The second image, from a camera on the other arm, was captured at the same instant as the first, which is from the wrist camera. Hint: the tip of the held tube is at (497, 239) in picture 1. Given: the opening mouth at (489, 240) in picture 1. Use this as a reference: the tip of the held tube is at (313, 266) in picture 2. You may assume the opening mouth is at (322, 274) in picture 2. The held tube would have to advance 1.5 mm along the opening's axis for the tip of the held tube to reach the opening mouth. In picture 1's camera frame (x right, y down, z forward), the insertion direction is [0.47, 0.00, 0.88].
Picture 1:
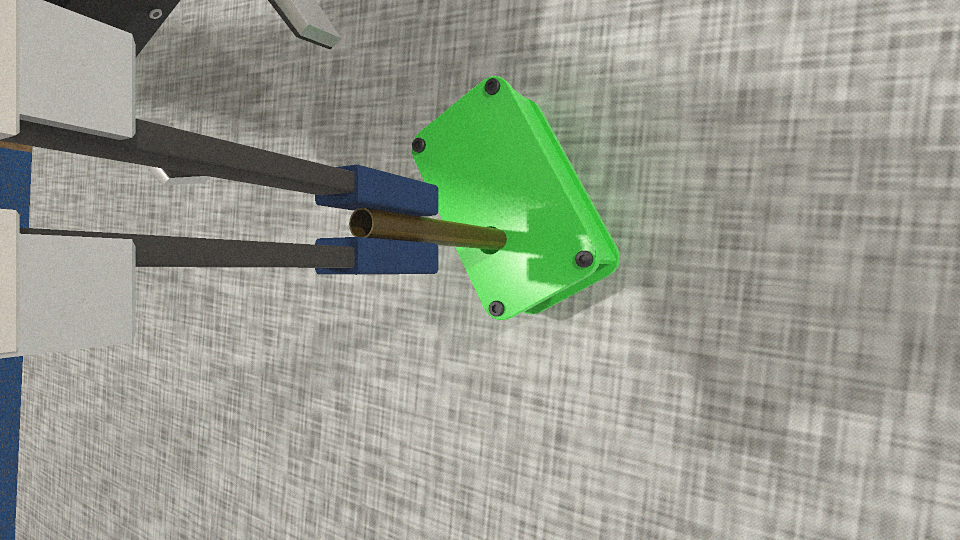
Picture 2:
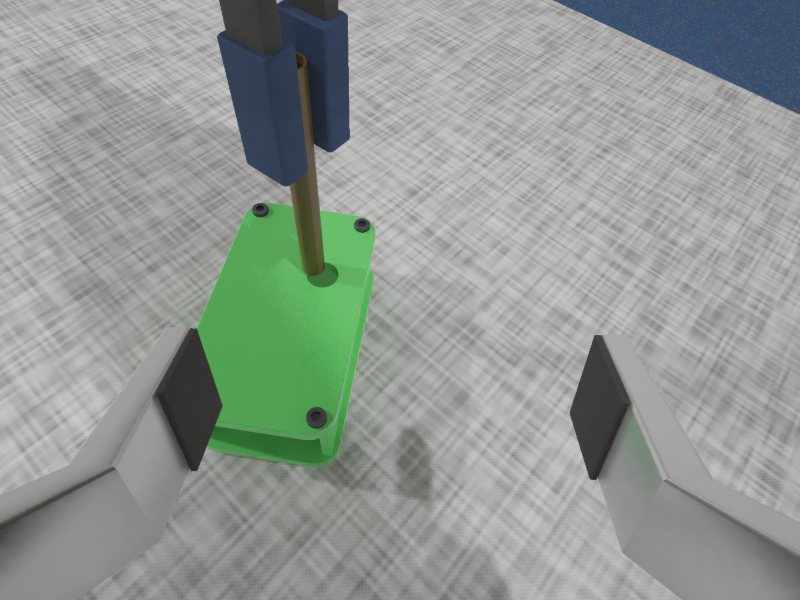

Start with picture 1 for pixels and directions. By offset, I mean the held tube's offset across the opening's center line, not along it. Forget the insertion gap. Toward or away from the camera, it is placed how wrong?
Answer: Too much toward the camera
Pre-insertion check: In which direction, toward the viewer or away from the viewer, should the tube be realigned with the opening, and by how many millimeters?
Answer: Away from the viewer, 4 mm
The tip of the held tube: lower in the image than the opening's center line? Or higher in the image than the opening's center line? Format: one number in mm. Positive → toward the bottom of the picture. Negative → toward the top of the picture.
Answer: -1
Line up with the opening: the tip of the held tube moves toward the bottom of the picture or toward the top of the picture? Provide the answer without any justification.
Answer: down
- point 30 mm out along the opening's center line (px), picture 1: (449, 235)
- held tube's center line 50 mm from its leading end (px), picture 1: (422, 230)
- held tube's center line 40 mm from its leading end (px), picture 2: (303, 182)
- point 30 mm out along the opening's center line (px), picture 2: (317, 216)
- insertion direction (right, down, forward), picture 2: [-0.07, 0.55, 0.83]
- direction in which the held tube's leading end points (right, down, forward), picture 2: [-0.07, 0.55, 0.83]
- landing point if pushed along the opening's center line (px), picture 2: (314, 269)
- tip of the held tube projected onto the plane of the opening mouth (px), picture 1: (499, 239)
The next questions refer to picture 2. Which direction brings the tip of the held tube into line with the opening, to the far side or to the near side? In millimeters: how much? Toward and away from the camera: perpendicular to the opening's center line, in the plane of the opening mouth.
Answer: near side, 3 mm
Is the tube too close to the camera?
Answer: No.
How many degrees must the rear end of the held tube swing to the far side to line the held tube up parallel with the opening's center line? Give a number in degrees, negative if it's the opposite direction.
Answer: 0.0
